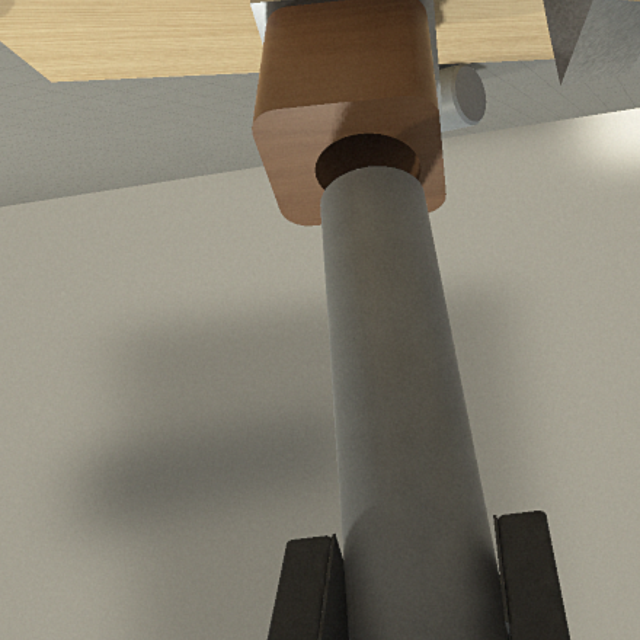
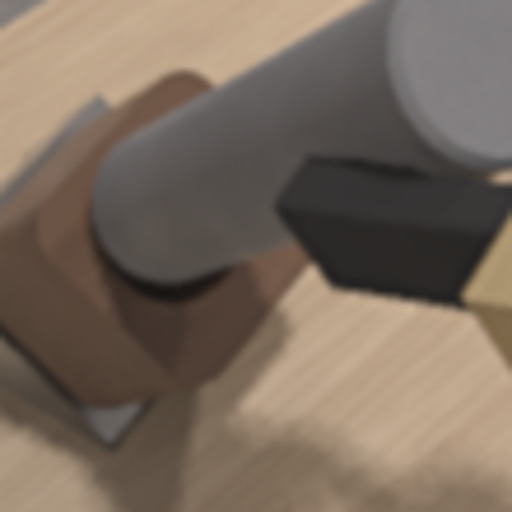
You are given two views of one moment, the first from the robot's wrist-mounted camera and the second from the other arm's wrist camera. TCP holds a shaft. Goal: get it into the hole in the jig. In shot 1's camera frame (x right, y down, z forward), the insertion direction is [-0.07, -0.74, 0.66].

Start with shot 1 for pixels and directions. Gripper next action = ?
Tilt the shaft's rear end 4.5 degrees left, pivoting on its leading end. Shift the shaft 1 mm left and 5 mm to the near side. Then push it straight in.
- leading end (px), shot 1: (372, 198)
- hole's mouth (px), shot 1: (368, 171)
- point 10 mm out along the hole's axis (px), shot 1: (368, 199)
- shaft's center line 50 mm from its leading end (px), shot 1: (394, 366)
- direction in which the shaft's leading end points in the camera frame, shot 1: [-0.14, -0.75, 0.65]
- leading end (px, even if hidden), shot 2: (165, 205)
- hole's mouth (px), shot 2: (171, 227)
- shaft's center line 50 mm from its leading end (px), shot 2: (270, 157)
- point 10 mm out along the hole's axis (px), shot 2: (193, 216)
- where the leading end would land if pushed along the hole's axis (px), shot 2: (152, 211)
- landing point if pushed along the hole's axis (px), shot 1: (372, 182)
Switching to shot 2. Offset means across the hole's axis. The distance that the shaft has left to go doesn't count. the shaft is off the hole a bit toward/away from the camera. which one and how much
toward, 2 mm
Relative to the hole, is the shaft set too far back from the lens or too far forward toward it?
Too far forward toward the lens, 2 mm.
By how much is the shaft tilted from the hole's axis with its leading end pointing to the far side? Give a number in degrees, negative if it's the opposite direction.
4.4
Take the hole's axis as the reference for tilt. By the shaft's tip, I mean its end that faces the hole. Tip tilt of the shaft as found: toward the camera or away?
As found, the tip is tilted 4.4° away from the camera.
